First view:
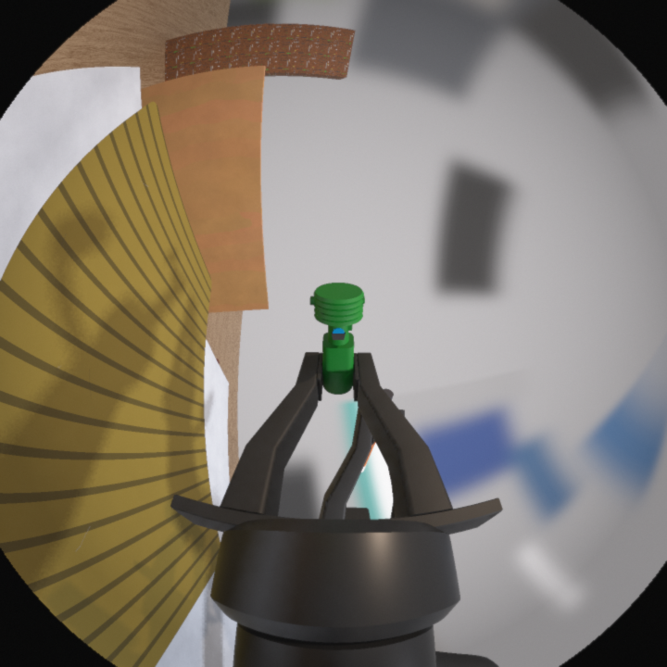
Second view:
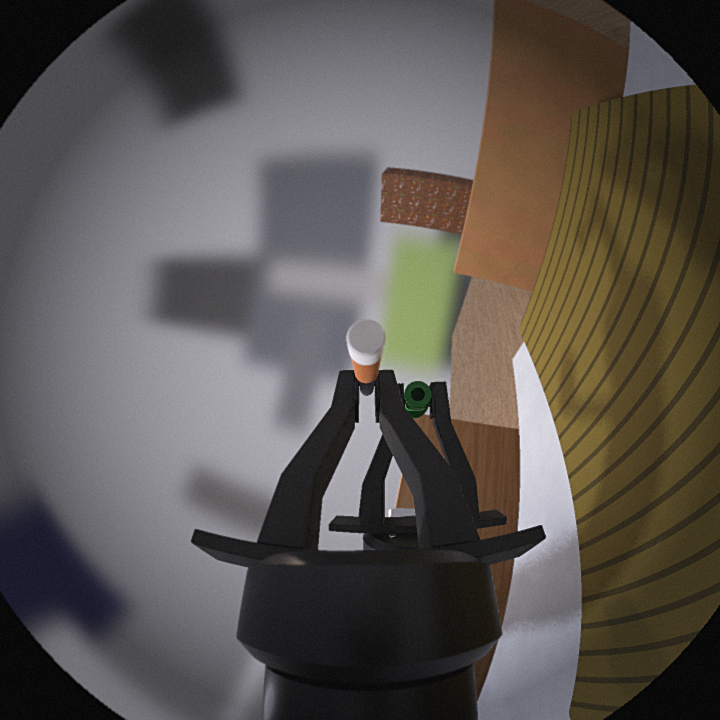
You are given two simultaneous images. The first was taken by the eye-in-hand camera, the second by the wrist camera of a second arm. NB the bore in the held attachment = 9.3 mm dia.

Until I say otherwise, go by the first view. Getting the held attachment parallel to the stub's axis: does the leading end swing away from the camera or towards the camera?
Towards

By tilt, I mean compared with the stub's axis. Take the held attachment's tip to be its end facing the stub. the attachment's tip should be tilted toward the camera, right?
yes

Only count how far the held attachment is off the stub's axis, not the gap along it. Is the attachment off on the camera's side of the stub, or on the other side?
the camera's side

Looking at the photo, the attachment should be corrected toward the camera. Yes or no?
No

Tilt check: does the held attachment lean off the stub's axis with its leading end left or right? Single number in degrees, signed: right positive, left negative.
7

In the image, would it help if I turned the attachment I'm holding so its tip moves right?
No

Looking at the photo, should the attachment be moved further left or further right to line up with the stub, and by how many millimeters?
Further right, 32 mm
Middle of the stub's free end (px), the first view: [387, 393]
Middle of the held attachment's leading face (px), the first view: [337, 384]
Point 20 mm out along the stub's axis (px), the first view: [395, 369]
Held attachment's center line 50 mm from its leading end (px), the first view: [338, 310]
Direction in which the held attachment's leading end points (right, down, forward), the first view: [-0.01, 0.85, 0.53]
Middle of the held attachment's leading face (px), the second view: [417, 394]
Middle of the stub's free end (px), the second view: [366, 388]
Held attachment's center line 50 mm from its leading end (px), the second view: [414, 403]
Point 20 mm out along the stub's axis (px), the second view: [366, 392]
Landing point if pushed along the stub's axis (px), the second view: [419, 393]
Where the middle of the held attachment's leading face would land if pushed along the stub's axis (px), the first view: [336, 392]

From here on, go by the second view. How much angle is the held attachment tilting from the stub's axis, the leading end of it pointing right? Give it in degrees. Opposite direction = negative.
-7
